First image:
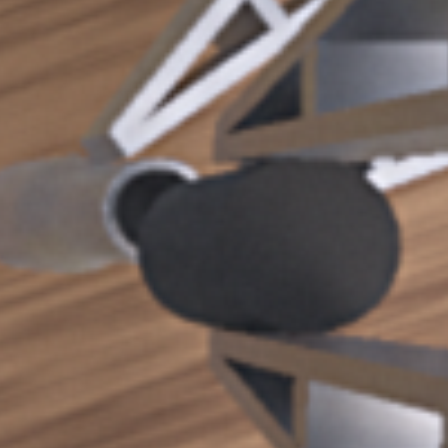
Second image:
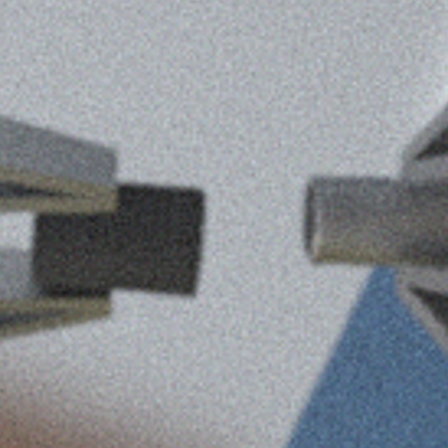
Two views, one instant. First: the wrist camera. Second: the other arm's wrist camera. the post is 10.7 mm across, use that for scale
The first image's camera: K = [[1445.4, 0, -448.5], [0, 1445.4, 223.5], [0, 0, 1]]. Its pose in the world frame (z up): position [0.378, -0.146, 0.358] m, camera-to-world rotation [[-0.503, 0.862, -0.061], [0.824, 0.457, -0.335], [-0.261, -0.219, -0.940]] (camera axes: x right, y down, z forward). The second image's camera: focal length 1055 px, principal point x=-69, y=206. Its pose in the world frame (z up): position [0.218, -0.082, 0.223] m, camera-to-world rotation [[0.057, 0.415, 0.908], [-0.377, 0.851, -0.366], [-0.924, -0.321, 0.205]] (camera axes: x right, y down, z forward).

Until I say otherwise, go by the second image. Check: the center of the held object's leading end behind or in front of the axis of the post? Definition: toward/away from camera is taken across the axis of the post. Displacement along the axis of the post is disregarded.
Behind
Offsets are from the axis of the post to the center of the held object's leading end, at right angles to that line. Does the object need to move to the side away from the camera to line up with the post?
No
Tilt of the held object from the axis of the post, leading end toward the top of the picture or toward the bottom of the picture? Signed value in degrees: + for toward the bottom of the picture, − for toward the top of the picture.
3
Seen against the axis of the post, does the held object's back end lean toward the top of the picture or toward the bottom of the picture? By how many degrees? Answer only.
Up, 3°
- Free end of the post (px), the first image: x=159, y=211
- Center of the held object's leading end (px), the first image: x=213, y=251
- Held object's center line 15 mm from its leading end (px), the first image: x=280, y=246
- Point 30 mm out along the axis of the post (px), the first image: x=293, y=206
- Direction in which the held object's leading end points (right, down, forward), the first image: [0.10, 0.05, 0.99]
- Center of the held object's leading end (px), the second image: x=199, y=243
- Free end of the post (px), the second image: x=309, y=219
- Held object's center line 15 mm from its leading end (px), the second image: x=78, y=232
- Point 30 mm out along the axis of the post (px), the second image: x=60, y=211
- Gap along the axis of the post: 12.7 mm
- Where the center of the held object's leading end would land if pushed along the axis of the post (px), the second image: x=306, y=246
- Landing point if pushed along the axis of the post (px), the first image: x=163, y=249
